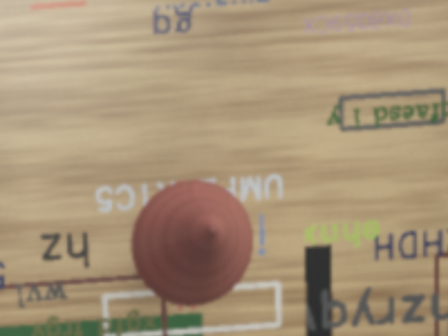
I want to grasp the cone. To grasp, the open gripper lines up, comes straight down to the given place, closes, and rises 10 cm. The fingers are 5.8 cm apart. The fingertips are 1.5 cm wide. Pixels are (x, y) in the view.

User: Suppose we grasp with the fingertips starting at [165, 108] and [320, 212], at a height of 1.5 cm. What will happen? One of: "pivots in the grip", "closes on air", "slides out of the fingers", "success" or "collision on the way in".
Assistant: closes on air
